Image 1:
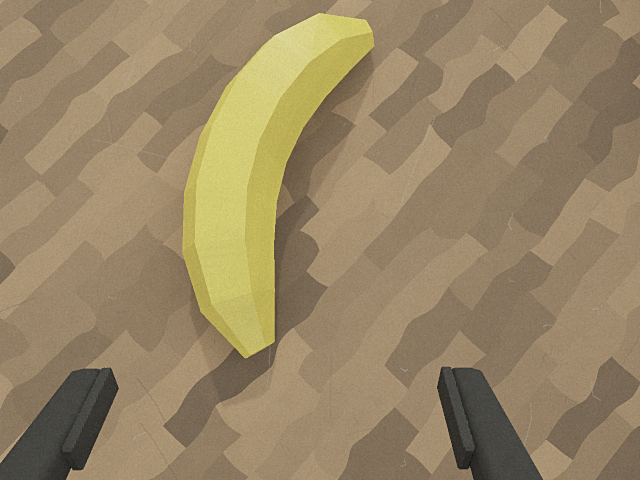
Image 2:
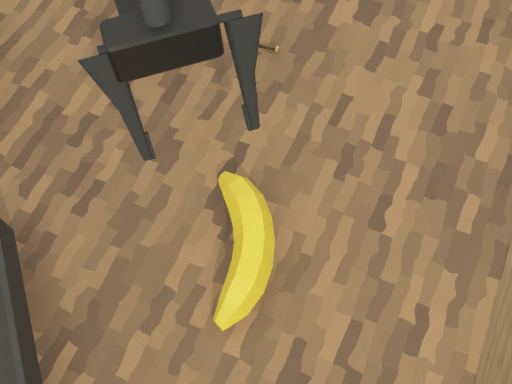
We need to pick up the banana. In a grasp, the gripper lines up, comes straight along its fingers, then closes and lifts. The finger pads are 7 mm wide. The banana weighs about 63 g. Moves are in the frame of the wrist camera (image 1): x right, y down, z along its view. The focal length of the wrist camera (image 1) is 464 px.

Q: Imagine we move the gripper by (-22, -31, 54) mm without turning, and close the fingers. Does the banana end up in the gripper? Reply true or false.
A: true

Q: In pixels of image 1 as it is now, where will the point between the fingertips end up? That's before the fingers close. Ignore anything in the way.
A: (228, 239)

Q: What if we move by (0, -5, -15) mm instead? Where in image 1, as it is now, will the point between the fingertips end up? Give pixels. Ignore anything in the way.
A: (269, 373)

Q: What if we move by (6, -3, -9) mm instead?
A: (304, 375)

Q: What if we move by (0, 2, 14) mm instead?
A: (282, 367)

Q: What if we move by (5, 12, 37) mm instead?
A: (305, 381)

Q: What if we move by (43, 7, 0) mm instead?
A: (468, 409)
